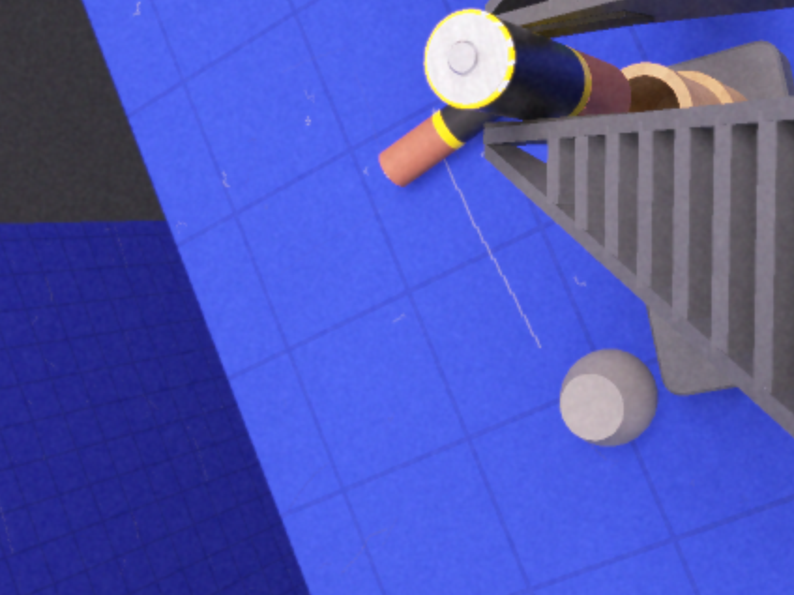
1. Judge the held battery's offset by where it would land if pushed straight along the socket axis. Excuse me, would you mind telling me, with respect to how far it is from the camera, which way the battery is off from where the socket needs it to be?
Too near the camera

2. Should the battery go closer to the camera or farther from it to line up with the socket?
Farther

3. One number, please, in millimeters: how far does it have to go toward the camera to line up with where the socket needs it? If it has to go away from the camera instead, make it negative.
-0.8 mm
